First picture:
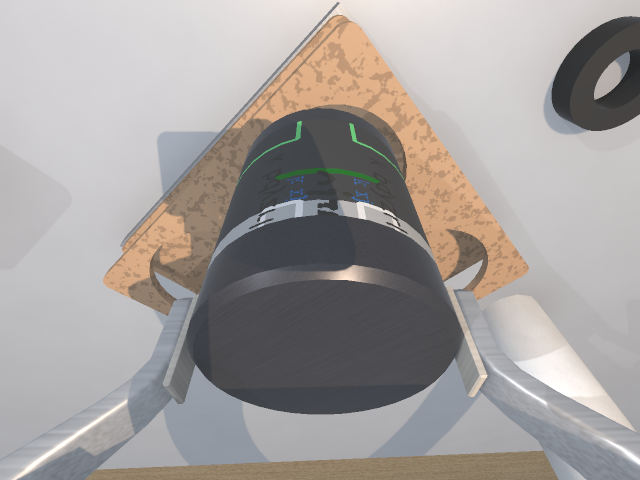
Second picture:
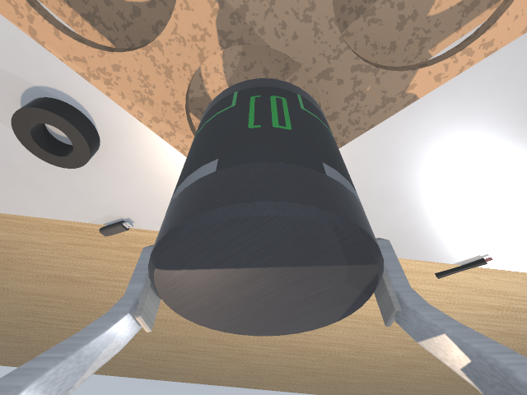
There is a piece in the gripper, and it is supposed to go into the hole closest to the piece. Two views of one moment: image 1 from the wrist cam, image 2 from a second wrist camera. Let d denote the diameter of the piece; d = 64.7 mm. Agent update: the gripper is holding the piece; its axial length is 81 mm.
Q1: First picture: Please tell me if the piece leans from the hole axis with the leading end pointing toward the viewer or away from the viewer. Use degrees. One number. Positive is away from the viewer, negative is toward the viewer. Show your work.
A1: Leading end at (320, 183)
50 mm back along its center line: (322, 269)
If it were straight, that would be at (332, 262)
The difference has a component of 4.7 px away from the viewer
At about 2.37 px/mm, that's 4.7 / 2.37 = 2.0 mm
Its rear end leans asin(2.0 / 50) = 2° that way, so its leading end points toward the viewer
=> -2

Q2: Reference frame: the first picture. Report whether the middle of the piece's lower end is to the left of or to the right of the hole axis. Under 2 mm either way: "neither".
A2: Left

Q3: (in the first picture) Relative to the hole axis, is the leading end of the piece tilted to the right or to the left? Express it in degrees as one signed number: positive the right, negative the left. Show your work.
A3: Leading end at (320, 183)
50 mm back along its center line: (322, 269)
If it were straight, that would be at (332, 262)
The difference has a component of 11.6 px to the left
At about 3.24 px/mm, that's 11.6 / 3.24 = 3.6 mm
Its rear end leans asin(3.6 / 50) = 4° that way, so its leading end points to the right
=> +4

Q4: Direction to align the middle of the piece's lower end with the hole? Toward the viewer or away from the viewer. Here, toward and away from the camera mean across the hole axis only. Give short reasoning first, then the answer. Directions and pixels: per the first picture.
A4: The first picture: leading end at (320, 183), hole at (332, 182)
The second picture: leading end at (263, 143), hole at (252, 119)
Let g be the gap along the axis, d the offset away from the first picture's camera, and s the offset to the right in the first picture
s ≈ -5.3 mm
In the first picture it looks -0.5 mm out along the axis: 0.49 g + 0.87 d + 0.03 s = -0.5
In the second picture it looks 10.6 mm out along the axis: 0.48 g - 0.82 d + 0.31 s = 10.6
Solving: g = 12.7 mm, d = -7.5 mm
=> Away
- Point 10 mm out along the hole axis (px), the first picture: (334, 192)
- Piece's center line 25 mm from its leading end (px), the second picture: (264, 172)
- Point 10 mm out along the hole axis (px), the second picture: (251, 128)
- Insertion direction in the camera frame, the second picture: [0.06, -0.70, 0.71]
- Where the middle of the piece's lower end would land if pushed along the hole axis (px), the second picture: (265, 130)
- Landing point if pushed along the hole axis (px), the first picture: (318, 169)
